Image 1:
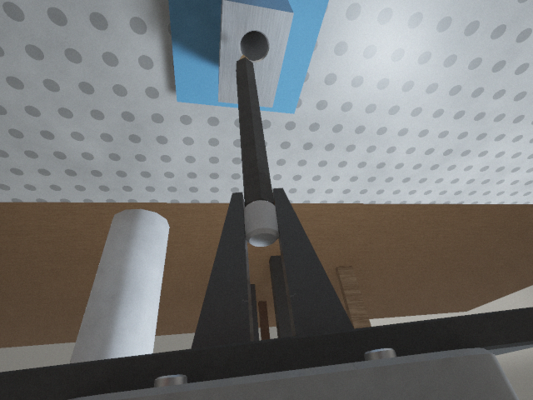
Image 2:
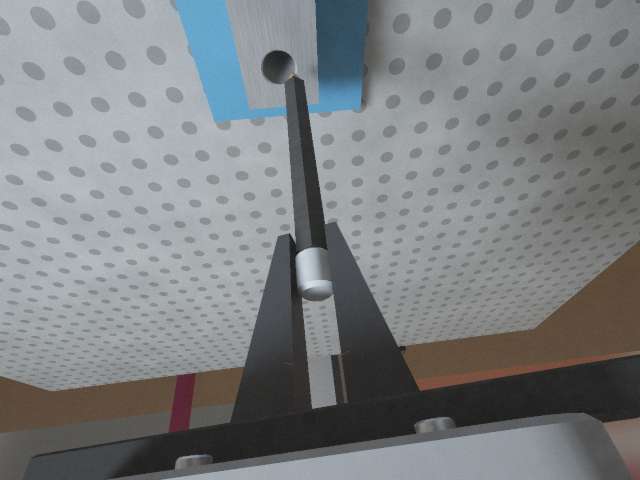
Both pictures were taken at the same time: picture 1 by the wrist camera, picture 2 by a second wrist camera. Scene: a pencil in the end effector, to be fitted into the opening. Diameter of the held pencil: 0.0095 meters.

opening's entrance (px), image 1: (254, 46)
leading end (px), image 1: (243, 55)
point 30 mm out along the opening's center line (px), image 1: (258, 74)
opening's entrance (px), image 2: (279, 68)
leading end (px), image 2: (293, 73)
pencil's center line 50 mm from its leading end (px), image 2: (300, 140)
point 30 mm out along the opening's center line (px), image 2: (280, 102)
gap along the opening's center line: 9.0 mm
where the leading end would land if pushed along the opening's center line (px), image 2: (292, 64)
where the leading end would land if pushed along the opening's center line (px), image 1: (242, 48)
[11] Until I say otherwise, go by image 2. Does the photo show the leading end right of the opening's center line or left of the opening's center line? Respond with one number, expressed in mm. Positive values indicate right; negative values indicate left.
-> 6.3
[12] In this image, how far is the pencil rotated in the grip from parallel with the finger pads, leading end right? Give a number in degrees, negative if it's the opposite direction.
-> 0
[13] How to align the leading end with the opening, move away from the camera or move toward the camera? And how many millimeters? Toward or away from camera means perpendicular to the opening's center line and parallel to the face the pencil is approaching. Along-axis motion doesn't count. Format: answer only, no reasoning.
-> away, 1.7 mm
